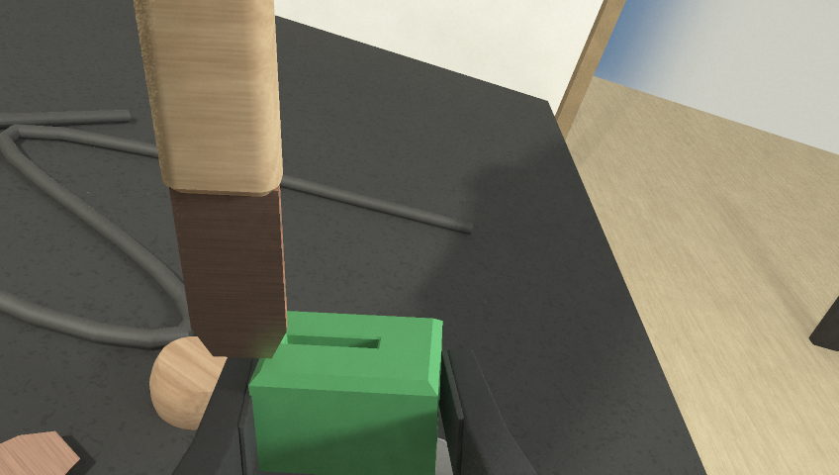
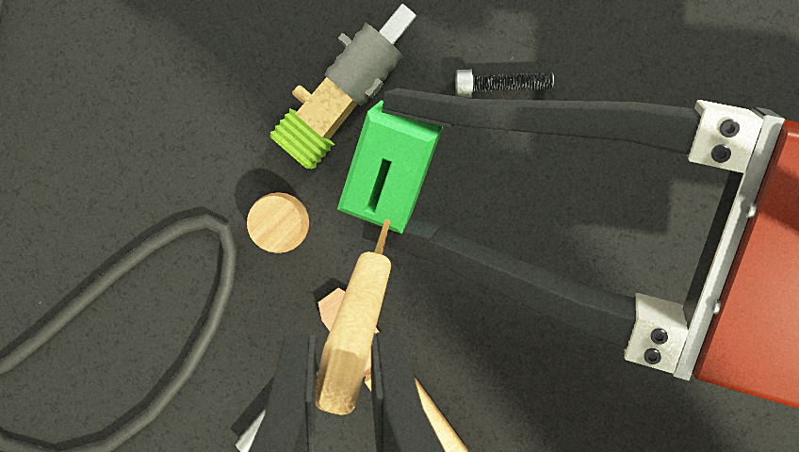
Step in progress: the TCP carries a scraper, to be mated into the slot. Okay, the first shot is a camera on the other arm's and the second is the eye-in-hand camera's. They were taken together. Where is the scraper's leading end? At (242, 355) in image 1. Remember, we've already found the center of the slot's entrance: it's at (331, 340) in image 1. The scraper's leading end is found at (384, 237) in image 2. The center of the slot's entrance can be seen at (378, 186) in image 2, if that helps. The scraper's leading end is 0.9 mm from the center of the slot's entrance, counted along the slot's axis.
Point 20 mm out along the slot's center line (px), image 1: (326, 262)
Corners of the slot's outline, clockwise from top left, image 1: (286, 333), (378, 337), (377, 347), (283, 342)
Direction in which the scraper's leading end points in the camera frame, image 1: [-0.06, 0.83, 0.56]
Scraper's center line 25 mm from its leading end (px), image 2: (376, 261)
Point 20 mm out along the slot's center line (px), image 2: (366, 203)
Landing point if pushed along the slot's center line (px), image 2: (384, 236)
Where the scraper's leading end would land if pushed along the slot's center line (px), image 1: (243, 359)
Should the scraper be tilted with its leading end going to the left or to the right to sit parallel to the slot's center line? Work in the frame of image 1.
Right
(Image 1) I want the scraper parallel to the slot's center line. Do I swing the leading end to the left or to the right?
Right
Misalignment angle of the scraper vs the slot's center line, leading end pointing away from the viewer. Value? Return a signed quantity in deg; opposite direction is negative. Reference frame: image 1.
5
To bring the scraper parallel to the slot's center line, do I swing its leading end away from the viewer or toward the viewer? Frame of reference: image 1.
Toward
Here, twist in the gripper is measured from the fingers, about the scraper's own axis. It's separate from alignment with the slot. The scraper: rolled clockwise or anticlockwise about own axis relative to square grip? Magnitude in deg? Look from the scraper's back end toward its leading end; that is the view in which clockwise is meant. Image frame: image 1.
13 degrees clockwise
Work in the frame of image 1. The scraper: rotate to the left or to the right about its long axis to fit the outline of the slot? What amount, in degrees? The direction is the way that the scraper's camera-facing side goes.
5 degrees left
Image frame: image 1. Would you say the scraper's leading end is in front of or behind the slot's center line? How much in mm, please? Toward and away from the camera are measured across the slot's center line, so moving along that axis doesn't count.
3 mm in front
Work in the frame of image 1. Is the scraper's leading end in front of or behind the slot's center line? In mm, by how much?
3 mm in front
